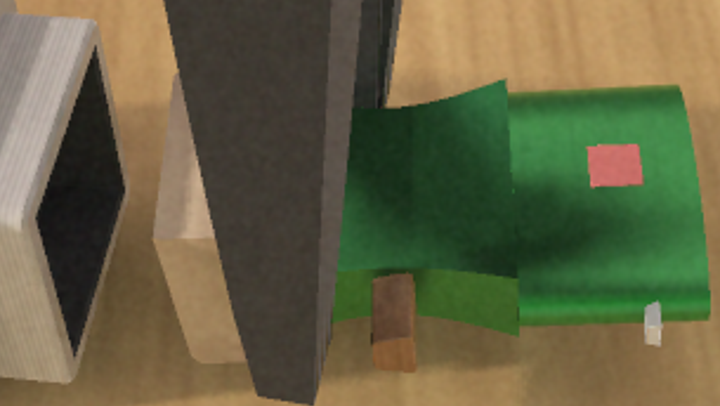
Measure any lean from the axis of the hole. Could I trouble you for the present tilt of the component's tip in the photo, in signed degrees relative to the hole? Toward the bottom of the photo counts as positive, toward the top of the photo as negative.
+7°

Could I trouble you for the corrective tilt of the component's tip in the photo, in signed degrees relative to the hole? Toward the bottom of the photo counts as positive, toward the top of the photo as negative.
-7°

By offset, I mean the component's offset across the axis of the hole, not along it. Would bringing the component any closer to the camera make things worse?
No

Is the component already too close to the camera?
No

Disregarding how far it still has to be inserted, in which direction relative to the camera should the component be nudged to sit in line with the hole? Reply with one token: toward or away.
toward
